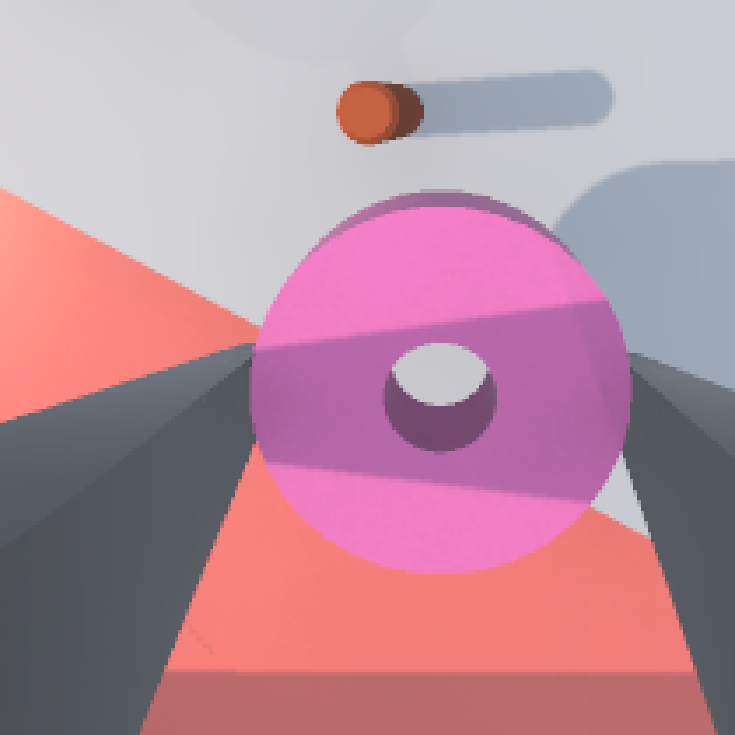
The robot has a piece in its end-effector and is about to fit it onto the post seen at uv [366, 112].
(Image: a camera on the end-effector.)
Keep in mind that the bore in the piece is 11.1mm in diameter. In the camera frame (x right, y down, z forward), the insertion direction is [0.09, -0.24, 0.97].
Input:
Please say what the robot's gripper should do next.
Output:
Swing the piece's rear end 5° left, pivoting on its leading end. Shift the piece 8.2 mm left and 26.6 mm up in the image. Then slide it straight on.
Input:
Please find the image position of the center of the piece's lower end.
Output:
[440, 357]
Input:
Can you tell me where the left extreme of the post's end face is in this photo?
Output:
[342, 112]
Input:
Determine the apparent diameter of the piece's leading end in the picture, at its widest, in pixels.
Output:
333 px
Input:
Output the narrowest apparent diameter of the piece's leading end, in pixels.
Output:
321 px
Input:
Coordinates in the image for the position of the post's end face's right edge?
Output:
[391, 112]
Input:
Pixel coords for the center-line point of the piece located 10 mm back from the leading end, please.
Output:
[440, 380]
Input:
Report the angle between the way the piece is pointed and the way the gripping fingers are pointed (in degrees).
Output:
1°
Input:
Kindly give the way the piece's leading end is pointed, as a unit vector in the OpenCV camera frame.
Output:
[0.01, -0.25, 0.97]
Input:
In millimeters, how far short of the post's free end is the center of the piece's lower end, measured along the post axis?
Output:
Can't tell exactly when looking along the axis: roughly 0 to 13 mm. A side view would help.
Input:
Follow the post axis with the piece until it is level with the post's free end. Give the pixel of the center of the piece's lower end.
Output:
[441, 354]
